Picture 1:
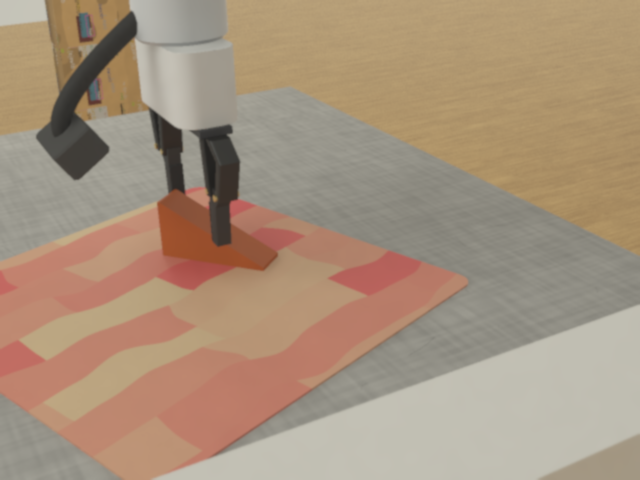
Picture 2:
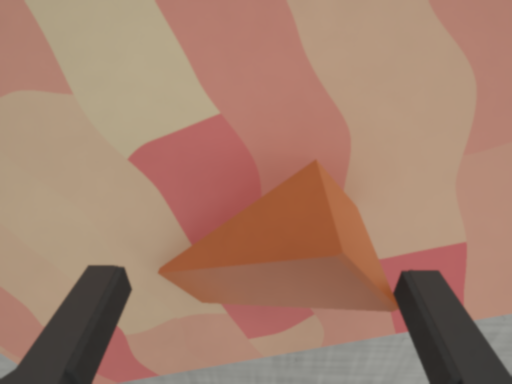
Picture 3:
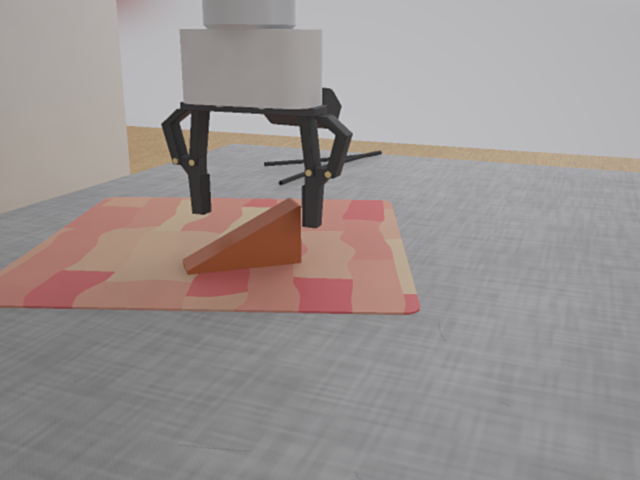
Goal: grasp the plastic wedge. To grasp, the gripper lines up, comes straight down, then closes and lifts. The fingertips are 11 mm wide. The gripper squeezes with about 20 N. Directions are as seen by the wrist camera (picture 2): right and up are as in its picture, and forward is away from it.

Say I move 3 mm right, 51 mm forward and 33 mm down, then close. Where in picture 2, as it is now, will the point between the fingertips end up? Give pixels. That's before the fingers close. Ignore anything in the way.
[264, 319]

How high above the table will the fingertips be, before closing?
9 mm

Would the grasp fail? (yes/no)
yes

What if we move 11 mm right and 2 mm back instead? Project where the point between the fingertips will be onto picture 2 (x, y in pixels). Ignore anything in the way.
[297, 281]

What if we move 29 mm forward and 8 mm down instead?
[260, 280]

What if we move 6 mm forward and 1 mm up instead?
[261, 271]
